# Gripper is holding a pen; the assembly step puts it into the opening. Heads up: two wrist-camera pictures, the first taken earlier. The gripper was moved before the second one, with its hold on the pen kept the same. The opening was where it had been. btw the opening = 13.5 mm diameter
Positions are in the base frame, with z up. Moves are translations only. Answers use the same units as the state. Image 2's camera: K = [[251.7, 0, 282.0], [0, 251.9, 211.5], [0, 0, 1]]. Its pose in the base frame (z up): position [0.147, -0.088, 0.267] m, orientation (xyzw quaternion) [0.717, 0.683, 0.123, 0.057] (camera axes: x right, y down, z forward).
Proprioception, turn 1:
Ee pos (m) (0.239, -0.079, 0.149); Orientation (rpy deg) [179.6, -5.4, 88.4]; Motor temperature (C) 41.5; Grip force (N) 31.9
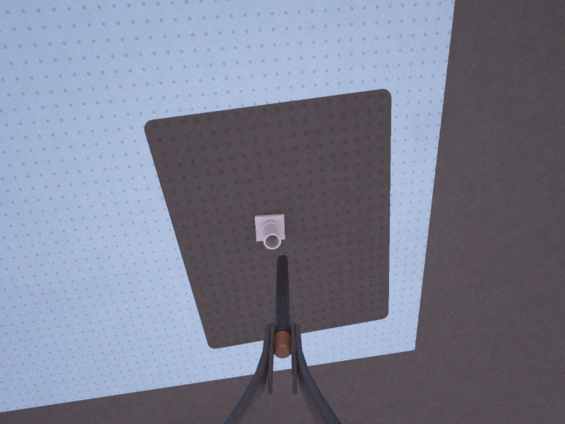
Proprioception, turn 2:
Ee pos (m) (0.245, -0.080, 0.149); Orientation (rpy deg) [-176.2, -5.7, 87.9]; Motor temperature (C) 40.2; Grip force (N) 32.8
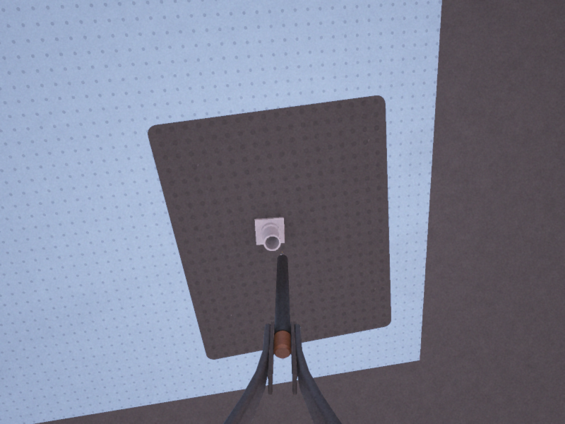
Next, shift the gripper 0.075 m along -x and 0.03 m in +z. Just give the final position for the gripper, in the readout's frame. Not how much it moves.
(0.170, -0.080, 0.179)
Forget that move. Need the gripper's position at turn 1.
(0.239, -0.079, 0.149)
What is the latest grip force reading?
32.8 N
